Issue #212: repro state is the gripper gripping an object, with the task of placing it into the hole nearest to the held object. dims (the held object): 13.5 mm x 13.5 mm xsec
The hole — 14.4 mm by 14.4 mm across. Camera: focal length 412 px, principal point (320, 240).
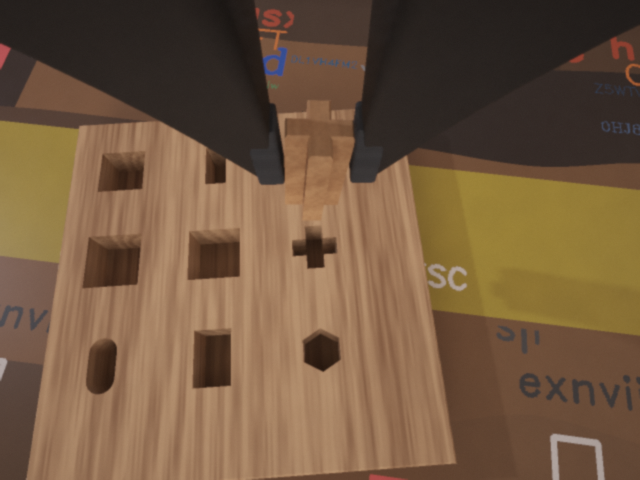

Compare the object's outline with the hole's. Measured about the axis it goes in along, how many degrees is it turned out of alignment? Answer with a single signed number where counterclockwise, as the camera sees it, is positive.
-3 degrees
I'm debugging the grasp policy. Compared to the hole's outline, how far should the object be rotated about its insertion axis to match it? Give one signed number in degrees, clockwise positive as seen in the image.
-3°
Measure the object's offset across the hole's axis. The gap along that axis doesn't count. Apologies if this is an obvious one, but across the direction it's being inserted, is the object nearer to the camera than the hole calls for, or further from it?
further
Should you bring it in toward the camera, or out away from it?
In toward the camera
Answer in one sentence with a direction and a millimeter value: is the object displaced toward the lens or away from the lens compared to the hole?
It is displaced 3.8 mm away from the lens.
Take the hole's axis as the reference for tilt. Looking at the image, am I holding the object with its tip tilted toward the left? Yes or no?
Yes
